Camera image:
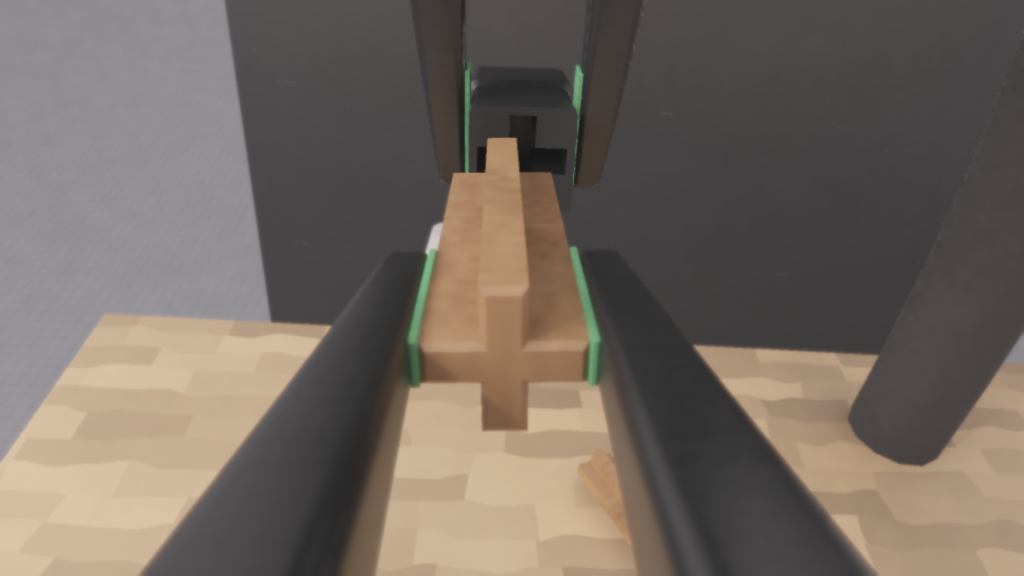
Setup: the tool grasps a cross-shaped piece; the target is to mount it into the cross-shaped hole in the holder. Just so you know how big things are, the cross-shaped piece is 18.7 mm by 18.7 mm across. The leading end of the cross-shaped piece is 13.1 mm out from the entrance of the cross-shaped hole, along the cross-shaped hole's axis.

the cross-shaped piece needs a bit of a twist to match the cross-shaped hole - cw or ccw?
cw
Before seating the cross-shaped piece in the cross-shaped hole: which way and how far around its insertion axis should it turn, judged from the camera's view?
clockwise 2°
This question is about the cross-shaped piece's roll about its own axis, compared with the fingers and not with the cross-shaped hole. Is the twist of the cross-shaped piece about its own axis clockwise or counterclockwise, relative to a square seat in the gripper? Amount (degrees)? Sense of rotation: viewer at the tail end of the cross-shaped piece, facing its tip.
0°
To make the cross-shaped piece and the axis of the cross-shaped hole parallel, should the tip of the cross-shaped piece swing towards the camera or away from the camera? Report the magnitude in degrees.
0°
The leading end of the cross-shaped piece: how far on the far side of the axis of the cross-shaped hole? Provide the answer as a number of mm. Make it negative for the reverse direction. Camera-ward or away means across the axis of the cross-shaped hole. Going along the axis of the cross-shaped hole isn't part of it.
+1.0
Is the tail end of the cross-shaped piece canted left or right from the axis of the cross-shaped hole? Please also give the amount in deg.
0°
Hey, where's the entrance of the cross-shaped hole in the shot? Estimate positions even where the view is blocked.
[521, 160]
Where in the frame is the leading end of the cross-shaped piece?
[502, 184]
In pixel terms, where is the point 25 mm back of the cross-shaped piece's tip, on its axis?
[502, 231]
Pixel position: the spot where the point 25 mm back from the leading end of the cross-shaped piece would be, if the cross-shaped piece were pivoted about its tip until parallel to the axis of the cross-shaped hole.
[502, 231]
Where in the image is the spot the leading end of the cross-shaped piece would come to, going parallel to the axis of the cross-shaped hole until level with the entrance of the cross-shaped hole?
[502, 166]
